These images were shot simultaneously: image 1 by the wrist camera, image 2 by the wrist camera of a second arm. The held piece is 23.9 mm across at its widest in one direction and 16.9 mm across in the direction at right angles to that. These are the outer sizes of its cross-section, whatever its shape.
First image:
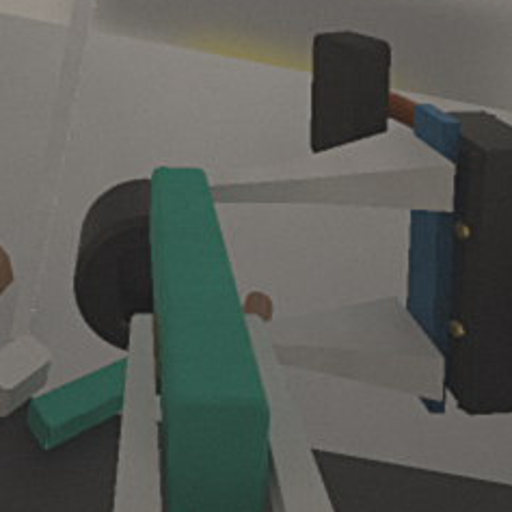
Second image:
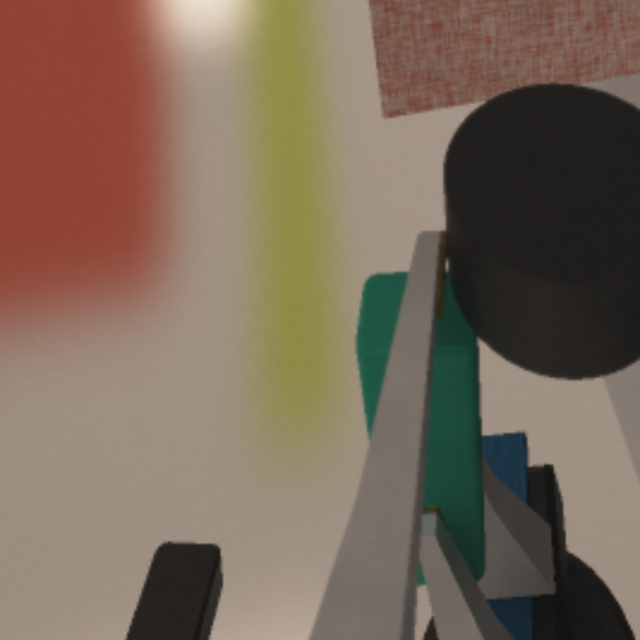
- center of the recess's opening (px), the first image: (151, 290)
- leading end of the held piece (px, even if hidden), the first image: (177, 202)
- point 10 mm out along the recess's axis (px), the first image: (152, 312)
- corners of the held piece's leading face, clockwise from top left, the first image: (154, 167), (203, 169), (200, 236), (152, 235)
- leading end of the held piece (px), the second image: (418, 308)
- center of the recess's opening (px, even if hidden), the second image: (561, 267)
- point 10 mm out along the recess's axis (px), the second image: (559, 299)
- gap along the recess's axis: 0.2 mm
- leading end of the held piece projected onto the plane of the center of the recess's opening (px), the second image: (418, 307)
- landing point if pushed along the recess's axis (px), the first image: (177, 202)
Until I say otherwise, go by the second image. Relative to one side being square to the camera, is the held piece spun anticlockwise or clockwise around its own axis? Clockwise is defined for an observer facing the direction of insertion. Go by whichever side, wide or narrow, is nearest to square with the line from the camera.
anticlockwise
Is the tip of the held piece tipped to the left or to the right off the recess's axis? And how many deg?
0 degrees
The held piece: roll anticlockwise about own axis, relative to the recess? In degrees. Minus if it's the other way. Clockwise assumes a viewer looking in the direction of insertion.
-2
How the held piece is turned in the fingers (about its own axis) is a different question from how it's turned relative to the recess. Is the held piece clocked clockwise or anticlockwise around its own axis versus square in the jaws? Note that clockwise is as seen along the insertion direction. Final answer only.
clockwise
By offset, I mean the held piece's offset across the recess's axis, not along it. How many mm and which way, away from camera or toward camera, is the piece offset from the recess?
8.1 mm toward the camera.
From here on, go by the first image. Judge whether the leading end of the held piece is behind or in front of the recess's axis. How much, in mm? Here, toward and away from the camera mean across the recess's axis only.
in front, 28.9 mm
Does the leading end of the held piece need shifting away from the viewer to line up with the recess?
yes
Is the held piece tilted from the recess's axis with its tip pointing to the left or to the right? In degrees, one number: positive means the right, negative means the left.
0
